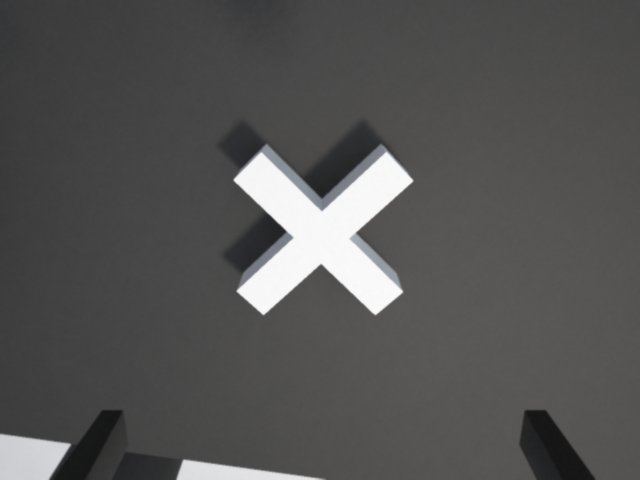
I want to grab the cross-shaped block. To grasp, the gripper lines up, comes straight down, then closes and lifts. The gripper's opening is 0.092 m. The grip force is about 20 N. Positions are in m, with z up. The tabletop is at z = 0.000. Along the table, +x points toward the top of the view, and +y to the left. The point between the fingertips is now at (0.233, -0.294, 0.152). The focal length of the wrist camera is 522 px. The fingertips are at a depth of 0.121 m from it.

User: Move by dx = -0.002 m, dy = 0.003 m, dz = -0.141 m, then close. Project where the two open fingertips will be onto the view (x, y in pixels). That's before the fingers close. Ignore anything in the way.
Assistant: (221, 234) and (410, 233)

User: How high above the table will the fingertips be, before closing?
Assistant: 0.011 m

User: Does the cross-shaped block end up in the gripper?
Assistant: Yes.

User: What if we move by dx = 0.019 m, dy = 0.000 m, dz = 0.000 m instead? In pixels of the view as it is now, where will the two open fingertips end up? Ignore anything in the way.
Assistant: (114, 356) and (533, 356)
